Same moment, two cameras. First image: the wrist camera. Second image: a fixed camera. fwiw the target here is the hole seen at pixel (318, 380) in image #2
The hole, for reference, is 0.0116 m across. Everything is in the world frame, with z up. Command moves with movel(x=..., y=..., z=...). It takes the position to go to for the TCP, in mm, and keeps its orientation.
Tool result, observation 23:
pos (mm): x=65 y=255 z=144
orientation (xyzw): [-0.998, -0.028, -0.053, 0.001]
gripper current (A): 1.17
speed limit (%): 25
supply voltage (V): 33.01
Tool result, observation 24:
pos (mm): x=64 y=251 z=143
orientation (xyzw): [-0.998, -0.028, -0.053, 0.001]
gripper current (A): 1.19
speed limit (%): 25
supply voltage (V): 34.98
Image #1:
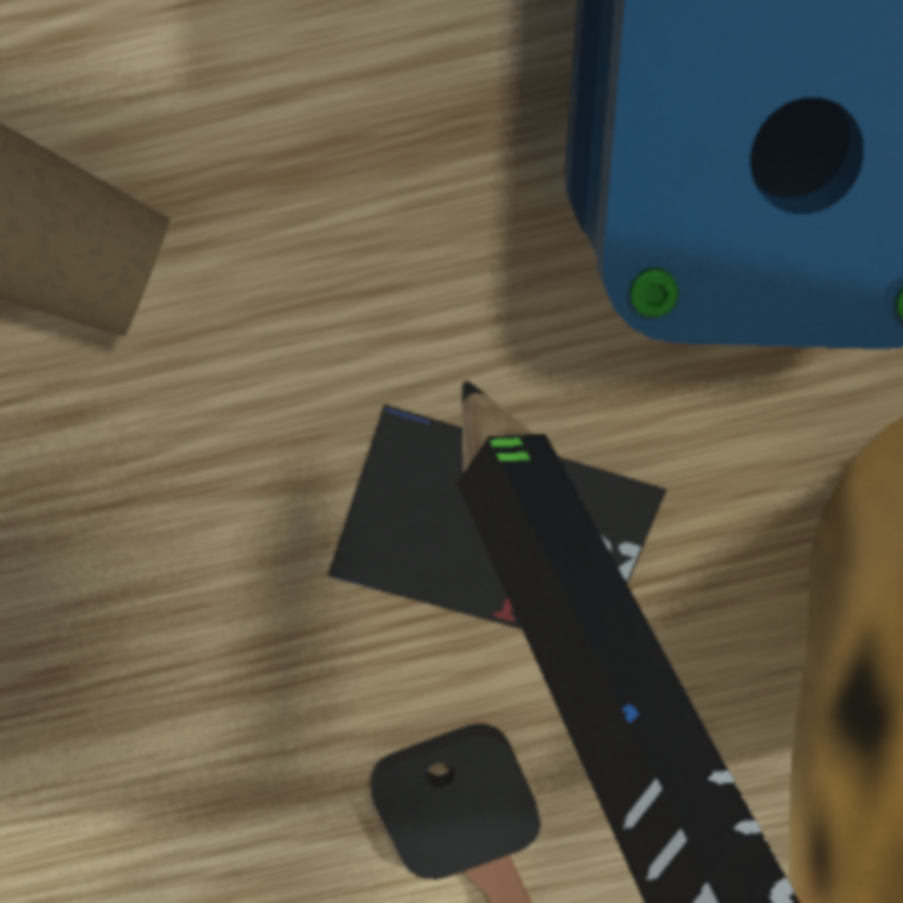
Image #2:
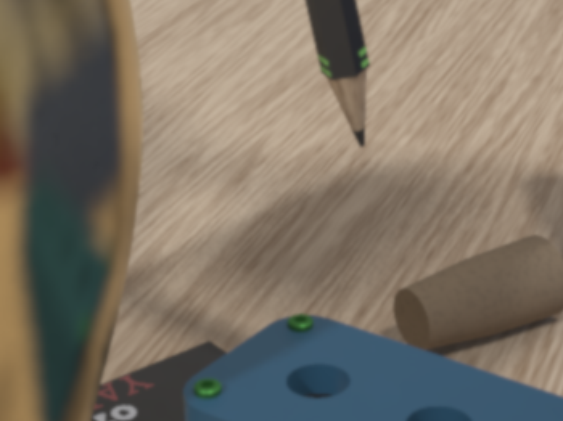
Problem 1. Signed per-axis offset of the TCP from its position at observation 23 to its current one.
x=-1 y=-4 z=-1
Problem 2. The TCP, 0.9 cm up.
movel(x=64, y=251, z=152)
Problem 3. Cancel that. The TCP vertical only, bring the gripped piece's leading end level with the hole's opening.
movel(x=64, y=251, z=113)
